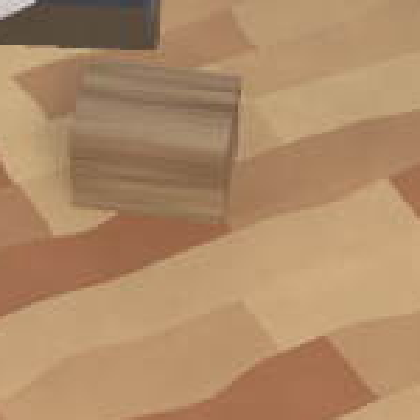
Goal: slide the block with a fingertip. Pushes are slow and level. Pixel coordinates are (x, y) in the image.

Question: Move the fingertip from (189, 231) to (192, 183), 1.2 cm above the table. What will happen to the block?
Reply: It slides, and turns counterclockwise by about 10° (seen from above).
